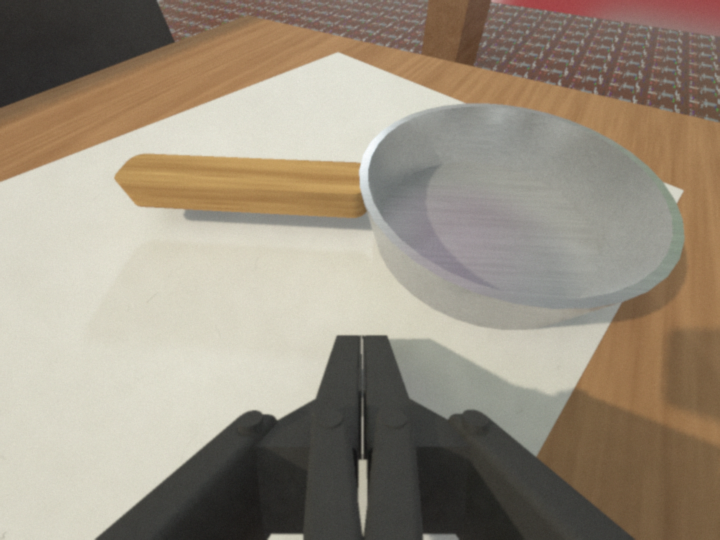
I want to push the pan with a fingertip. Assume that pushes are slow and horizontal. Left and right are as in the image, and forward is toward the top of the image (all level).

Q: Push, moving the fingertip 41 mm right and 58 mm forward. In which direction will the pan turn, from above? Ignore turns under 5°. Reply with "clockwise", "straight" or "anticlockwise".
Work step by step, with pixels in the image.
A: The push goes from [362, 361] to [450, 234].
In the image, it goes mostly up.
The center of mass is at [467, 212].
The push's line passes through the center of mass.
Pushing up, through the center of mass, slides it with almost no turn.
Answer: straight
